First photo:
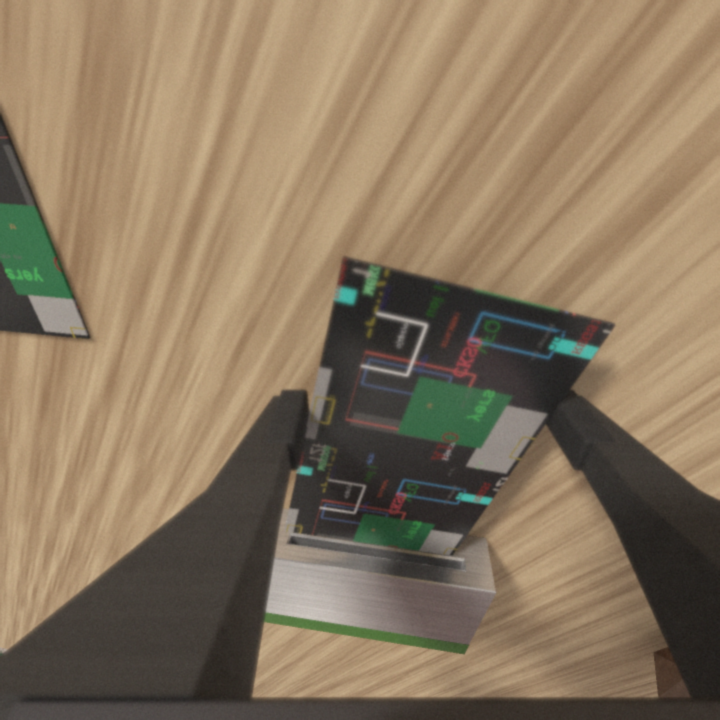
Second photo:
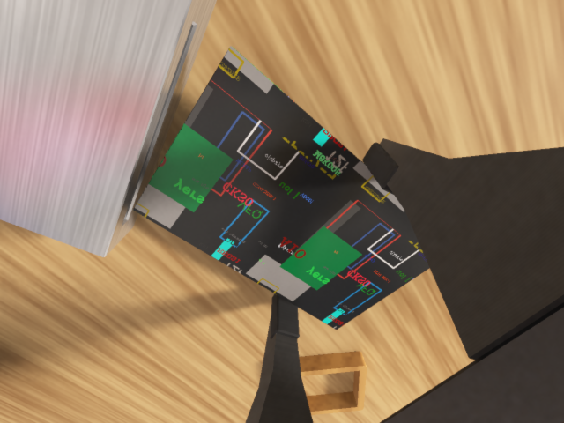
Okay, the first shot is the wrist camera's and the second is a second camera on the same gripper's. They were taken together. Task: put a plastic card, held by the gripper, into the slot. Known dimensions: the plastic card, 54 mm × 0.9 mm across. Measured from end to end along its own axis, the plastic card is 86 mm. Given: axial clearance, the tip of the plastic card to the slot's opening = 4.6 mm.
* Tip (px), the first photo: [370, 542]
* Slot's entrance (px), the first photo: [375, 551]
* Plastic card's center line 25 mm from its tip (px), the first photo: [393, 493]
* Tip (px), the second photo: [174, 140]
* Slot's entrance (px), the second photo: [154, 138]
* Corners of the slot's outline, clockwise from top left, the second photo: [192, 24], [195, 26], [127, 219], [122, 224]
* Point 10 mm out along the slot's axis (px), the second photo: [191, 156]
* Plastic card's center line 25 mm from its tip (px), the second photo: [251, 195]
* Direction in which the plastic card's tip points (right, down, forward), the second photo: [-0.78, -0.55, -0.30]
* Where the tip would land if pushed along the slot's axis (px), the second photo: [156, 131]
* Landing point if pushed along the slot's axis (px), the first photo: [369, 551]
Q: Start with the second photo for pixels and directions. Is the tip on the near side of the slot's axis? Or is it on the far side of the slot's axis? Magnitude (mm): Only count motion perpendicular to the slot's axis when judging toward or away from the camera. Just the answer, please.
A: 0.8 mm to the near side
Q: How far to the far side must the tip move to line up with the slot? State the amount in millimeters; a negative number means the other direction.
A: 0.8
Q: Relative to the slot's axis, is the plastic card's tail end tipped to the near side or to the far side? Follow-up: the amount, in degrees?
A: 2.7° to the far side
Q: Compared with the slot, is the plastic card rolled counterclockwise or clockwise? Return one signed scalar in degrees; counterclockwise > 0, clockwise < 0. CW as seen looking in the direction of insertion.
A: 6.1
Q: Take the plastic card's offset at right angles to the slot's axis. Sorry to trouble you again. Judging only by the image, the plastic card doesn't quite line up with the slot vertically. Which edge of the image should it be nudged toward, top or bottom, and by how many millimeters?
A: Bottom, 1.7 mm
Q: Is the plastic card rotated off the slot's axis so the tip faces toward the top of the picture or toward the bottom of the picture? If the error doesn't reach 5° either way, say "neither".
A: Up
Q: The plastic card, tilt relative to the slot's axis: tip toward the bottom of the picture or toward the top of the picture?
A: Up
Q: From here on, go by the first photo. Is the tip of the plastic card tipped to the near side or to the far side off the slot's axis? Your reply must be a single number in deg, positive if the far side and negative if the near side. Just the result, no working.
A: 0.1
